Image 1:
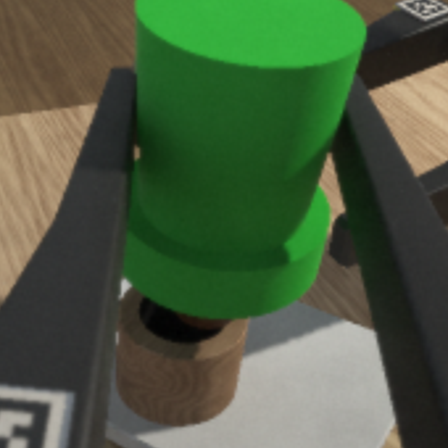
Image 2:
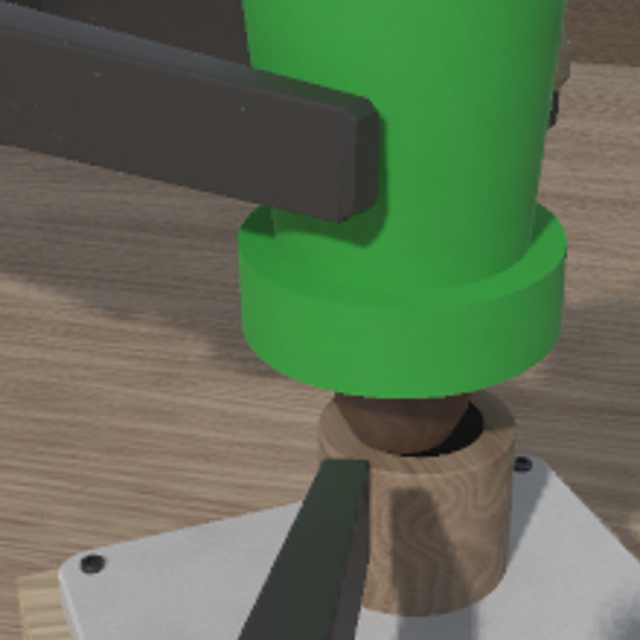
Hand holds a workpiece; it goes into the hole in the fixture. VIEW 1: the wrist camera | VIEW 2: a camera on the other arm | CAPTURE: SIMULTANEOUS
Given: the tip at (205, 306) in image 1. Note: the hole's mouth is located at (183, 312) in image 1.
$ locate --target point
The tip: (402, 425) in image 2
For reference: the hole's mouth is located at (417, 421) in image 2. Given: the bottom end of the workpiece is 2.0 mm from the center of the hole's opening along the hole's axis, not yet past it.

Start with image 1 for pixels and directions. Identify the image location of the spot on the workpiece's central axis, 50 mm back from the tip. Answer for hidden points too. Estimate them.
(232, 139)

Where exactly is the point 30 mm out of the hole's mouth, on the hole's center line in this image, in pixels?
(193, 219)

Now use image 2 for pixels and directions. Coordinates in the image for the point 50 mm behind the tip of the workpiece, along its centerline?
(404, 131)

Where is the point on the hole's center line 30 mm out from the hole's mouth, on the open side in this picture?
(422, 253)

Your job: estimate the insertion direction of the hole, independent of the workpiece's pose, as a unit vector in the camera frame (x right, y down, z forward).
[-0.04, 0.91, 0.41]

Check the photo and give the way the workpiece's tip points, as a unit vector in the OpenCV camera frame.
[-0.02, 0.90, 0.43]

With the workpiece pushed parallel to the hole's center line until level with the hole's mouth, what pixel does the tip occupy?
(402, 435)

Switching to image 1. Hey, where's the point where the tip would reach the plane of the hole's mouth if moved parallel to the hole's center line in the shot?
(204, 311)

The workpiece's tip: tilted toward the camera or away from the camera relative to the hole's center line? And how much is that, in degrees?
Toward, 0.2°

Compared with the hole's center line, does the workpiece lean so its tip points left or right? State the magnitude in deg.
Left, 1.8°

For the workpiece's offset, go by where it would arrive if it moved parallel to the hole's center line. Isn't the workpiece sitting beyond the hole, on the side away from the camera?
Yes

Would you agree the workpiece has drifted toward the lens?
No
